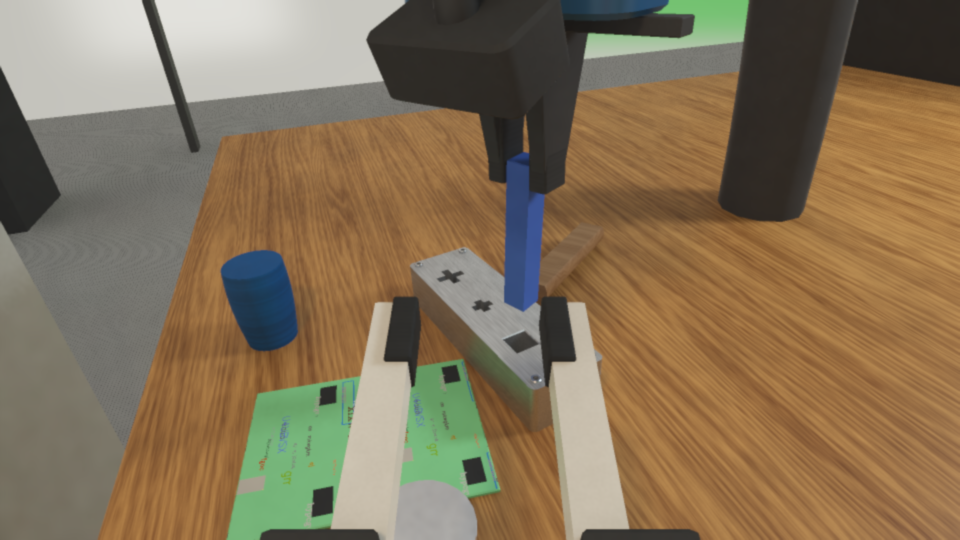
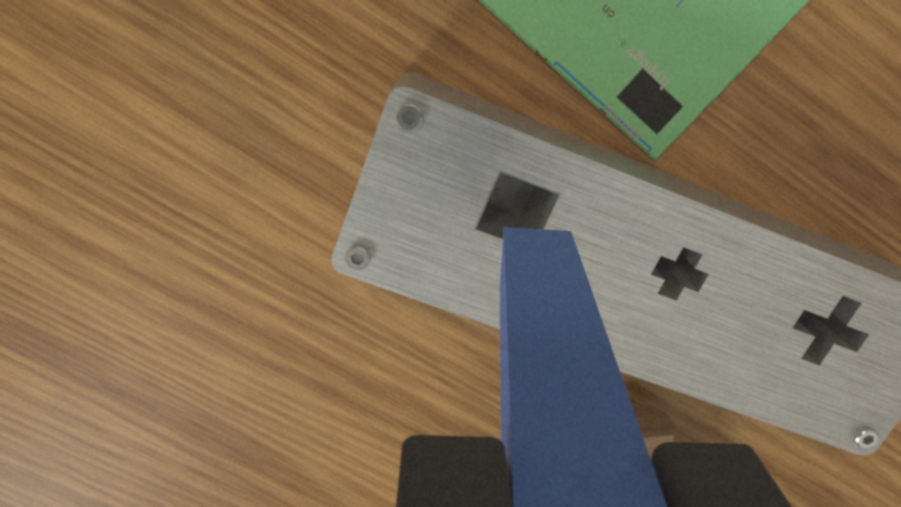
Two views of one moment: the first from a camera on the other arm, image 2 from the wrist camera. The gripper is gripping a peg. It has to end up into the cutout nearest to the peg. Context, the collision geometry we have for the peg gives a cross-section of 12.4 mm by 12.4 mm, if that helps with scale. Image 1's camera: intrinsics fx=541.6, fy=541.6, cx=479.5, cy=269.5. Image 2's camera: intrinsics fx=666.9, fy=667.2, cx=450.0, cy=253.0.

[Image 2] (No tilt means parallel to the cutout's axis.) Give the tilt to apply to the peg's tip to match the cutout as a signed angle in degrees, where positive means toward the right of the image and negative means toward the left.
-3°
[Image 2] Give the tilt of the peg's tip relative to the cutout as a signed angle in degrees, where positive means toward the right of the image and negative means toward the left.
+3°
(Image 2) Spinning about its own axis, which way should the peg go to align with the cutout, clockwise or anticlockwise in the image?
It should go clockwise.
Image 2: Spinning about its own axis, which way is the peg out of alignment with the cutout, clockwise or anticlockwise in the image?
It's out anticlockwise.
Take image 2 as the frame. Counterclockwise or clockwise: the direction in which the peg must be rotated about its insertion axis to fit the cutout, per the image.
clockwise
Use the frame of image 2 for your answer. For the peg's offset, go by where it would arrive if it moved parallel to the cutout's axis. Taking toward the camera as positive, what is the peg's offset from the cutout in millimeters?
-1.8 mm
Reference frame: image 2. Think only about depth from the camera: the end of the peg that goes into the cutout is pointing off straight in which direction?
Away from the camera
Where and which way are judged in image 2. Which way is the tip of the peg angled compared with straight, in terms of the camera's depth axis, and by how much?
Away from the camera, 3°
